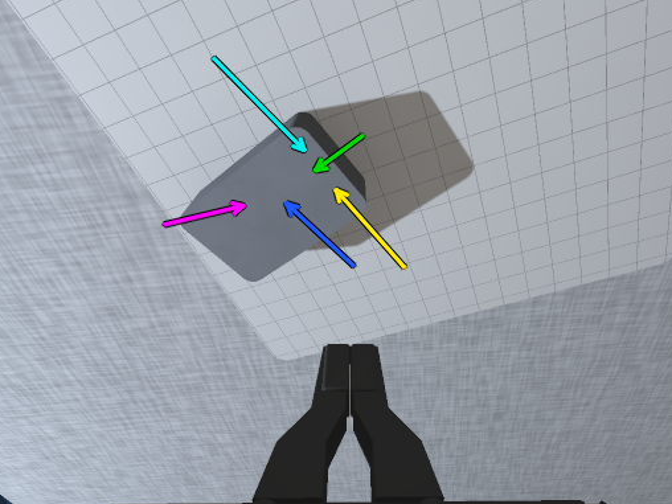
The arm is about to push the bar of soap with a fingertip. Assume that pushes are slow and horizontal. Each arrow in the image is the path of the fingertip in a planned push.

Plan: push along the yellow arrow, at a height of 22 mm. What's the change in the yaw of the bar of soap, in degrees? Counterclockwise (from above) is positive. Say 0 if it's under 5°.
23
